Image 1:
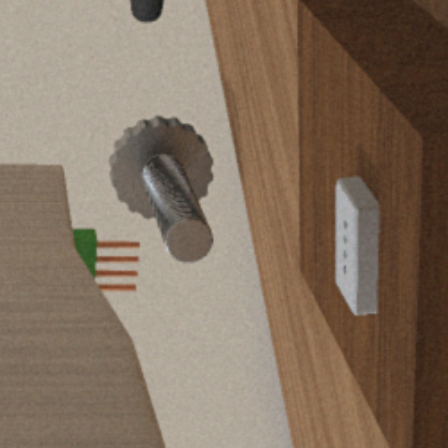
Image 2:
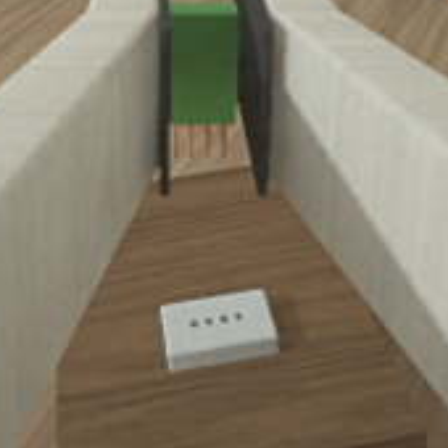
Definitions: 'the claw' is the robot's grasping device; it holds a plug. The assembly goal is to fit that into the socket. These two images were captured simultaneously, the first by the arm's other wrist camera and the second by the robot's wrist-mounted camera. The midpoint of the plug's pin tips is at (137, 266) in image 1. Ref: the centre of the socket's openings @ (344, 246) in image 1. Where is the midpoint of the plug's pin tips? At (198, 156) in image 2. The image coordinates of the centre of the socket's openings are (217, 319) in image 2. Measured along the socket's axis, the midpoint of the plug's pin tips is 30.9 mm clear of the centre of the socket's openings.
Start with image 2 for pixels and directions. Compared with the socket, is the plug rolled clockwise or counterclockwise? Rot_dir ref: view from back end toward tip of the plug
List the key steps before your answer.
Across its tip, its midline runs from (171, 156) to (225, 156)
Matched to the socket, that would run from (172, 158) to (224, 155)
So it's rolled about 5° clockwise
Answer: clockwise

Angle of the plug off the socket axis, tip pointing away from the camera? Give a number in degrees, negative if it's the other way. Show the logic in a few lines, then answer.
If it were straight, the plug would be seen about 56° from end-on
It's seen about 56° from end-on
Its back end leans 56 - 56 = 0°
Answer: 0

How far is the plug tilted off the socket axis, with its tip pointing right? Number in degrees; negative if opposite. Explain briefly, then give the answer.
Tip at (198, 156)
20 mm back along its center line: (200, 41)
If it were straight, that would be at (185, 42)
The difference has a component of 15.1 px right
At about 6.49 px/mm, that's 15.1 / 6.49 = 2.3 mm
Its back end leans asin(2.3 / 20) = 7° that way, so its tip points left
Answer: -7
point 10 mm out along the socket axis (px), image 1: (277, 253)
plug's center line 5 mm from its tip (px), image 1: (104, 266)
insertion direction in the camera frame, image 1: [0.99, -0.10, -0.05]
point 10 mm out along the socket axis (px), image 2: (211, 268)
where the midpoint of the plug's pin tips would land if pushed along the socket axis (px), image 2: (217, 318)
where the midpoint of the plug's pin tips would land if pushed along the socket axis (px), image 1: (344, 246)

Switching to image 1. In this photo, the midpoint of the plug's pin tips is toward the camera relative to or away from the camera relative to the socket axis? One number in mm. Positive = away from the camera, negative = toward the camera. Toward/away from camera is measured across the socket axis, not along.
+0.2
